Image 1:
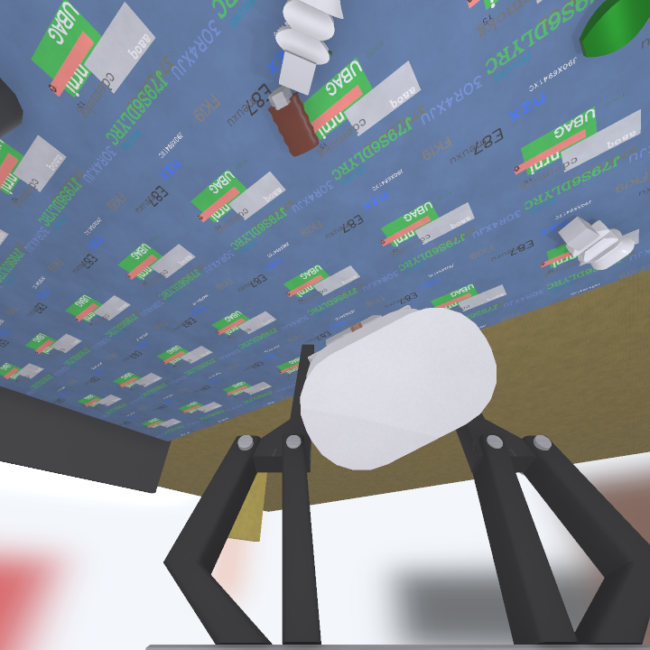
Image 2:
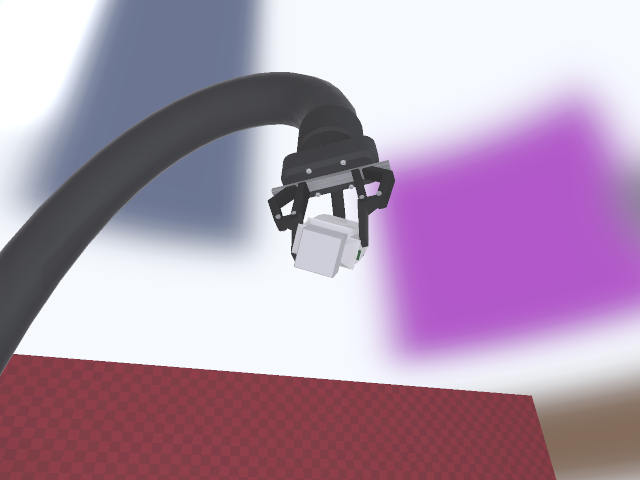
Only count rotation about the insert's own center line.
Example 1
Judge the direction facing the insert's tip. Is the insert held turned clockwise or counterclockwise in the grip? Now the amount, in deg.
Clockwise, 27.5 deg
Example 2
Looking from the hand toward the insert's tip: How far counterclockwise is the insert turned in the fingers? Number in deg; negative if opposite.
27.5
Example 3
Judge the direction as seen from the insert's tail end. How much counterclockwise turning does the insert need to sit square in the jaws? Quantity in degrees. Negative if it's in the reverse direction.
-27.5
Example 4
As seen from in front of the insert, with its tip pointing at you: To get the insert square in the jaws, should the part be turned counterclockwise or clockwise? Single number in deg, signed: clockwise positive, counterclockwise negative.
-27.5
